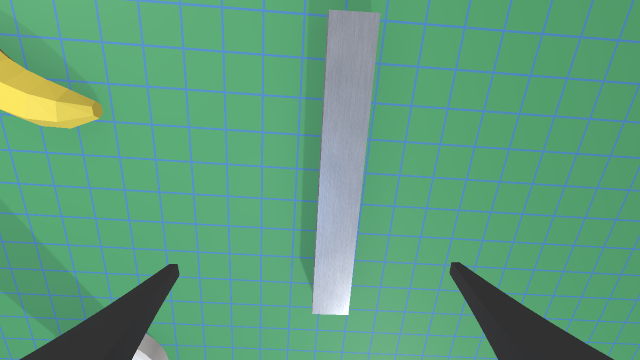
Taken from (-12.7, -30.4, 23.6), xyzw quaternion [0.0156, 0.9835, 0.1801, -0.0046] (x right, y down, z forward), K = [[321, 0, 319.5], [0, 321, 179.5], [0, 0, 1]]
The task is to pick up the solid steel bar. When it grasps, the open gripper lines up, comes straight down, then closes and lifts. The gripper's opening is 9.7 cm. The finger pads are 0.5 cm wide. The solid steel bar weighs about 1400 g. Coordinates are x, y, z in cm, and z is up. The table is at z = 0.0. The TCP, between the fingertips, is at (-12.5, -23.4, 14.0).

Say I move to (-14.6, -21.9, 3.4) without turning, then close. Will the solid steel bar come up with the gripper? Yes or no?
No
